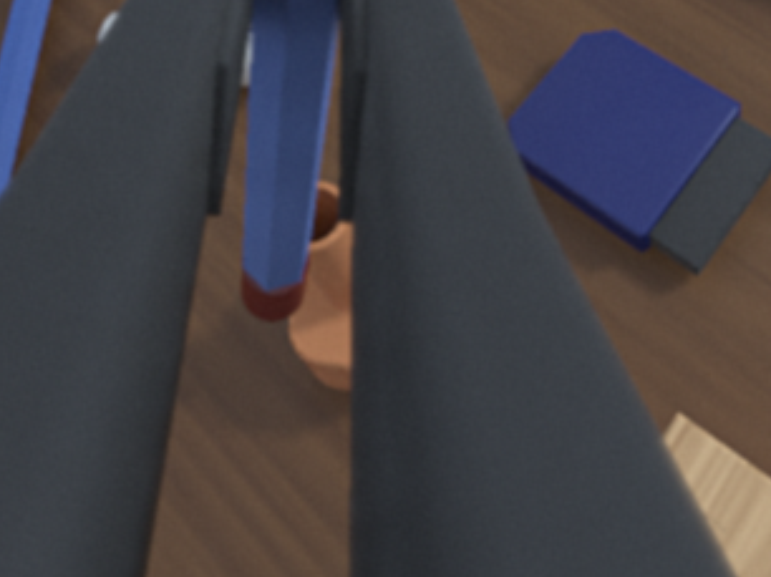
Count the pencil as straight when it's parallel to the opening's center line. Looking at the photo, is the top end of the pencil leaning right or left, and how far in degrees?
Right, 19°

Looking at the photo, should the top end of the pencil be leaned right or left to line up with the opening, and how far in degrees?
Left, 19°

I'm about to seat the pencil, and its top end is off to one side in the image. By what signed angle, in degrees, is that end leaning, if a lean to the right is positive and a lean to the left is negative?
19°

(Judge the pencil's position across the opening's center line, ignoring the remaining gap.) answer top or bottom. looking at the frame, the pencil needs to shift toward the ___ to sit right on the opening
top

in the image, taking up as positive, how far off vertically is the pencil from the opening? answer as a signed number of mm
-23 mm

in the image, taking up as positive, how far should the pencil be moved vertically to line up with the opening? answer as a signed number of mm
+23 mm
